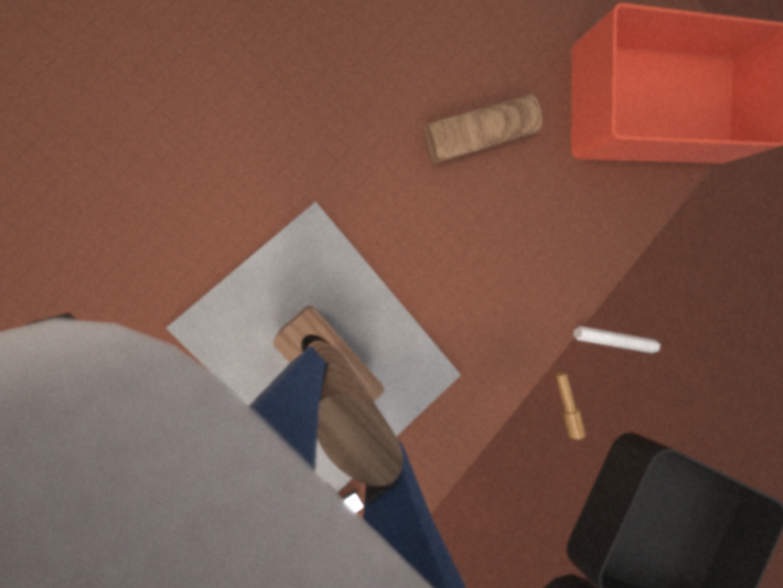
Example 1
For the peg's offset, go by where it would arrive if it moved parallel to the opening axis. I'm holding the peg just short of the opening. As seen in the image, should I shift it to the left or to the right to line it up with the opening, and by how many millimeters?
To the left, 2.2 mm

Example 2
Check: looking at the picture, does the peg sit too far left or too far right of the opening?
Too far right

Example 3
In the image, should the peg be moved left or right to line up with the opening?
Left

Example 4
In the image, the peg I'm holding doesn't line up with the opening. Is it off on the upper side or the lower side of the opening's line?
upper

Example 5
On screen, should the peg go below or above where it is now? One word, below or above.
below
